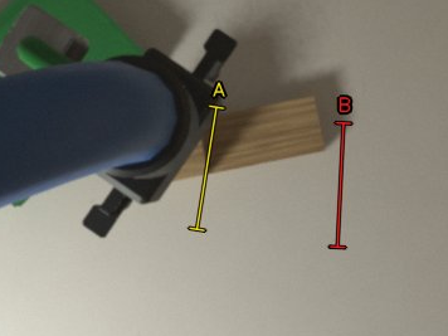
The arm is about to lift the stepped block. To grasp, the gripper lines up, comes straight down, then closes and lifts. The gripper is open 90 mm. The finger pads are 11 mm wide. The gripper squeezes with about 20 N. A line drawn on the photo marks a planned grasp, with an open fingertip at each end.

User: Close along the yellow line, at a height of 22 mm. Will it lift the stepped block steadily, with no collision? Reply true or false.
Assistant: false
